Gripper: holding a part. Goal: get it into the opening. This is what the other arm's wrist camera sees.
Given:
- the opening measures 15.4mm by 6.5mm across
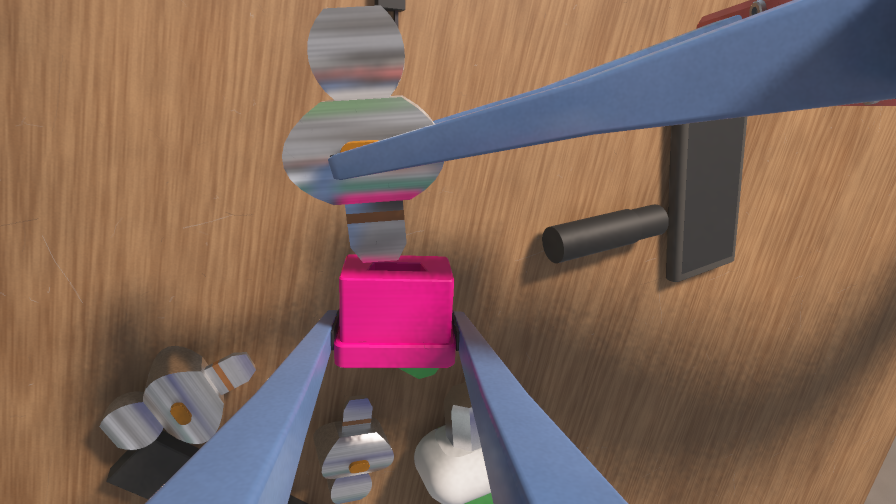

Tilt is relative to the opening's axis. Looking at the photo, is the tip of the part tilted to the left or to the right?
To the right.

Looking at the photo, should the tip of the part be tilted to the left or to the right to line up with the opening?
To the left.

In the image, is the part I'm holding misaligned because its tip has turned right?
Yes

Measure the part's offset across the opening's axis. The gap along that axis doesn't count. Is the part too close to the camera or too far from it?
Too close

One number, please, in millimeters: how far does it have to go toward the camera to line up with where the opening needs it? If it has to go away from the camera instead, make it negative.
-3.2 mm

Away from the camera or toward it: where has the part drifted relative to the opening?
Toward it

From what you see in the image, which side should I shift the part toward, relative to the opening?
The right

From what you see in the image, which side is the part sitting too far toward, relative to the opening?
The left
